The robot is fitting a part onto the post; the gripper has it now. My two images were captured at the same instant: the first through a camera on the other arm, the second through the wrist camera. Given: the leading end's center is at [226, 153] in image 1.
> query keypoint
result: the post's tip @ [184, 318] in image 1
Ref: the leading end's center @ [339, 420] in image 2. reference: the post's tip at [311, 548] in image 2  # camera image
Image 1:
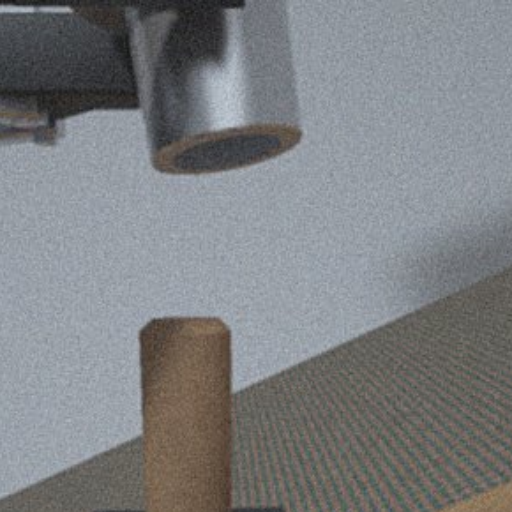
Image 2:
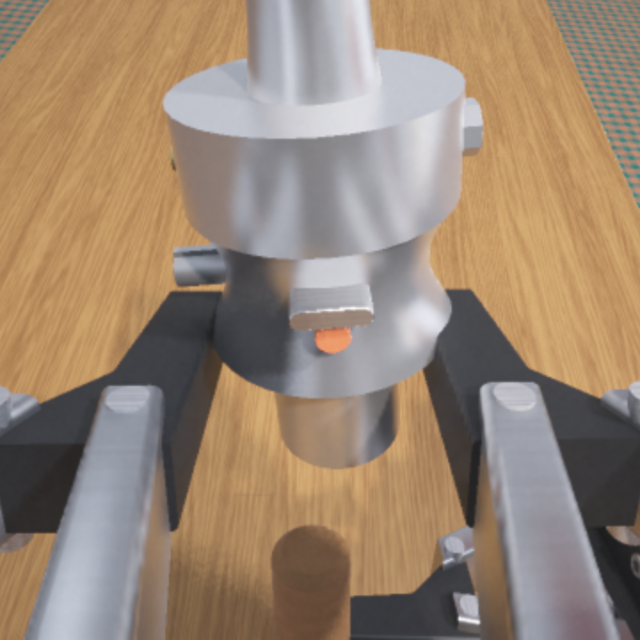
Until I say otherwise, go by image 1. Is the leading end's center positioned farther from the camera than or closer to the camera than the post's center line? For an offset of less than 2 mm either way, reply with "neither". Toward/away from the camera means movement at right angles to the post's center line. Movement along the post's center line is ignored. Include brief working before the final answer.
Image 1: leading end at [226, 153], post at [184, 318]
Image 2: leading end at [339, 420], post at [311, 548]
Let g be the gap along the axis, d the offset away from image 1's camera, and s the offset to the right in image 1
s ≈ 6.1 mm
In image 1 it looks 21.6 mm out along the axis: 1.0 g + 0.05 d = 21.6
In image 2 it looks 5.1 mm across the axis (right is positive): -1.0 d + 0.03 s = 5.1
Solving: g = 21.8 mm, d = -4.9 mm
Answer: closer
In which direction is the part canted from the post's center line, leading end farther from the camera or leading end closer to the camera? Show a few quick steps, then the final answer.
Leading end at [226, 153]
10 mm back along its center line: [214, 74]
If it were straight, that would be at [225, 71]
The difference has a component of 1.6 px farther from the camera
At about 2.49 px/mm, that's 1.6 / 2.49 = 0.6 mm
Its rear end leans asin(0.6 / 10) = 3° that way, so its leading end points closer to the camera
Answer: closer
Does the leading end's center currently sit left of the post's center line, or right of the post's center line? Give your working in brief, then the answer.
Leading end at [226, 153], post at [184, 318]
Gap along the axis ≈ 21.9 mm
Pushed straight on, it lands at [227, 319]
Its miss has a component of 42.1 px right
Scale that way ≈ 6.89 px/mm
Offset = 42.1 / 6.89 = 6.1 mm
Answer: right
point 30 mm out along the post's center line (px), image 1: [180, 99]
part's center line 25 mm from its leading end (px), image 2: [330, 300]
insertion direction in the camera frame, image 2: [0.00, 0.94, 0.34]
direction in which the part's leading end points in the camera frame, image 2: [0.06, 0.88, 0.47]
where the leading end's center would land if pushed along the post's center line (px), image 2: [338, 520]
